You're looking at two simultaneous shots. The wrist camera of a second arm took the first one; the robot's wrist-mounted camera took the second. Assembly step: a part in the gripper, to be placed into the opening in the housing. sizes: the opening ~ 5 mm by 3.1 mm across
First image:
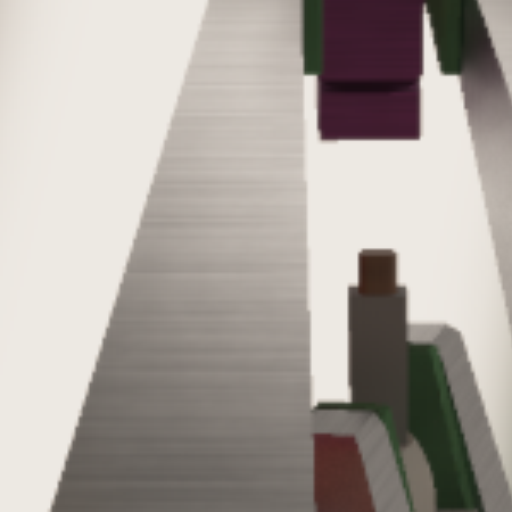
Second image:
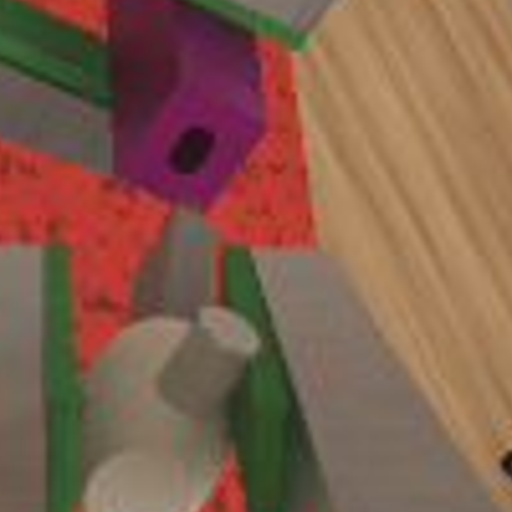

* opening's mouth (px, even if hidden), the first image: [367, 122]
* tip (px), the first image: [377, 252]
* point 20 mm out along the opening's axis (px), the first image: [364, 280]
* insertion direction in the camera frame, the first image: [0.00, -0.95, -0.30]
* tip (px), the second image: [181, 219]
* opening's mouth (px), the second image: [191, 150]
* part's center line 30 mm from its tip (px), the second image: [150, 419]
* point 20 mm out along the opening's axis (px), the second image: [203, 280]
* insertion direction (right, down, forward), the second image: [-0.03, -0.55, 0.83]
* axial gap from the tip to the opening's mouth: 1.5 cm
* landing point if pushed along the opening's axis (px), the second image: [172, 126]
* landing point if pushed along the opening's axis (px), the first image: [380, 132]
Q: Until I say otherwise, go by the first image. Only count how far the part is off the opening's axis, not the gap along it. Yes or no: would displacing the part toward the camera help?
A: No
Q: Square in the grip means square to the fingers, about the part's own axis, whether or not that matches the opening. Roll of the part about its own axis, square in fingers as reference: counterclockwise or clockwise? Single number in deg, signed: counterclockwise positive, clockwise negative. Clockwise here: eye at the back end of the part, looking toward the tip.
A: -27
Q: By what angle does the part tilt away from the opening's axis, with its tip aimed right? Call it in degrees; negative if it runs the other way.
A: -1
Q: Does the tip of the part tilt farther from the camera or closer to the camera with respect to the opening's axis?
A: farther
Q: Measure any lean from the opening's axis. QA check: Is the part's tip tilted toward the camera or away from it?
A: The tip is tilted 8° away from the camera.
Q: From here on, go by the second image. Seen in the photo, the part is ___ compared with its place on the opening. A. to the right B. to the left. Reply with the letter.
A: B
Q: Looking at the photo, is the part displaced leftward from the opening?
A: Yes
